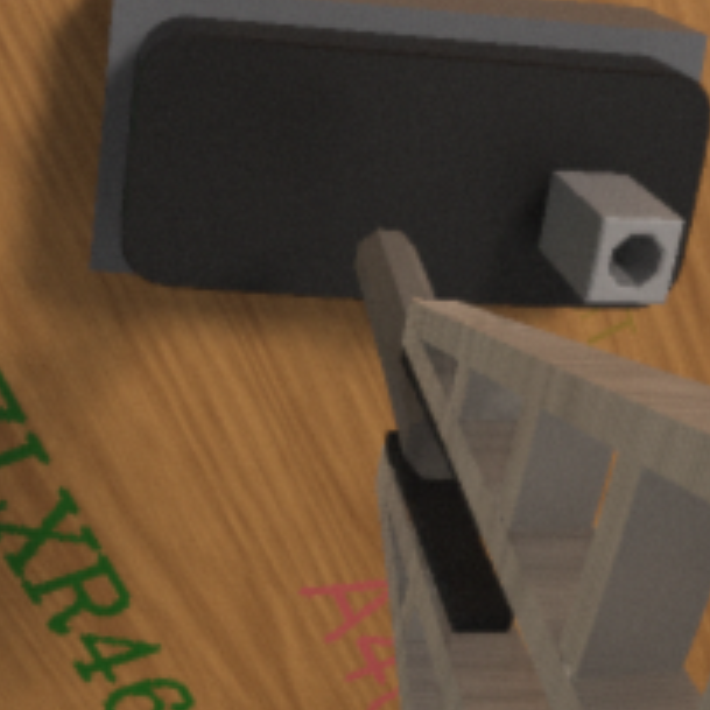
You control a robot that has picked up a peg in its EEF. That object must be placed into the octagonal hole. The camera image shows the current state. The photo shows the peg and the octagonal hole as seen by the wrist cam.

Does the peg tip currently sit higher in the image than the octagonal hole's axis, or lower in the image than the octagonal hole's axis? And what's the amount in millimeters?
4.9 mm higher

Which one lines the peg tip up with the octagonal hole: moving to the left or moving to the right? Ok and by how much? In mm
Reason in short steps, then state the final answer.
Tip at (385, 257), octagonal hole at (636, 262)
Gap along the axis ≈ 6.6 mm
Pushed straight in, it lands at (374, 237)
Its miss has a component of 266.5 px to the left
Scale that way ≈ 7.59 px/mm
Offset = 266.5 / 7.59 = 35.1 mm
Final answer: 35.1 mm right

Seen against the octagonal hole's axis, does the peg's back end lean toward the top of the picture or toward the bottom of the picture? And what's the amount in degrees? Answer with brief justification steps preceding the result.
Tip at (385, 257)
10 mm back along its center line: (395, 289)
If it were straight, that would be at (402, 290)
The difference has a component of 1.1 px toward the top of the picture
At about 8.49 px/mm, that's 1.1 / 8.49 = 0.1 mm
Its back end leans asin(0.1 / 10) = 1° that way, so its tip points toward the bottom of the picture
Final answer: 1° up

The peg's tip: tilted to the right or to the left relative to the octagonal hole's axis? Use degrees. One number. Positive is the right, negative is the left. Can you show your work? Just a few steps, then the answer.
Tip at (385, 257)
10 mm back along its center line: (395, 289)
If it were straight, that would be at (402, 290)
The difference has a component of 6.9 px to the left
At about 8.99 px/mm, that's 6.9 / 8.99 = 0.8 mm
Its back end leans asin(0.8 / 10) = 5° that way, so its tip points to the right
Final answer: 5
